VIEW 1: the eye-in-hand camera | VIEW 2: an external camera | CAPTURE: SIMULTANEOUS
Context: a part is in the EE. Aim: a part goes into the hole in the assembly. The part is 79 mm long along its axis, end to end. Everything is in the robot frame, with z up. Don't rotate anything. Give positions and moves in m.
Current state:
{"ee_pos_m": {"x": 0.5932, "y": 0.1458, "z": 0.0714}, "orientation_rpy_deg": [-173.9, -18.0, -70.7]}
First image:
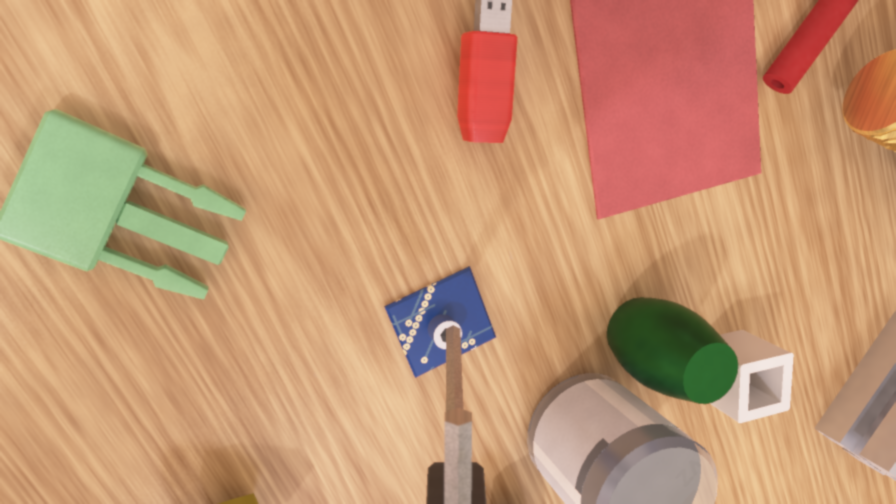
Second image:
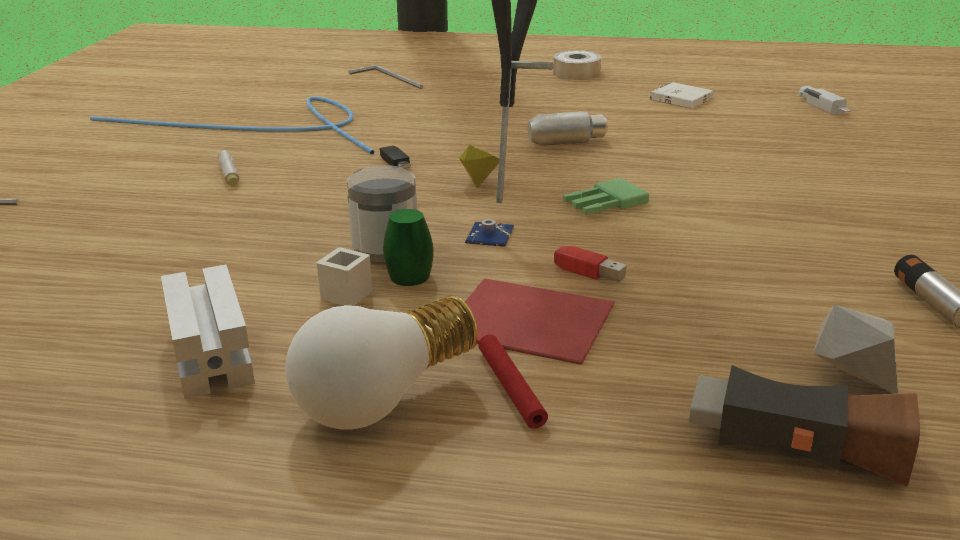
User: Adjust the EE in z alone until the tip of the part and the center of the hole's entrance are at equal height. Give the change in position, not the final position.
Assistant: {"x": 0.0000, "y": 0.0000, "z": -0.0123}
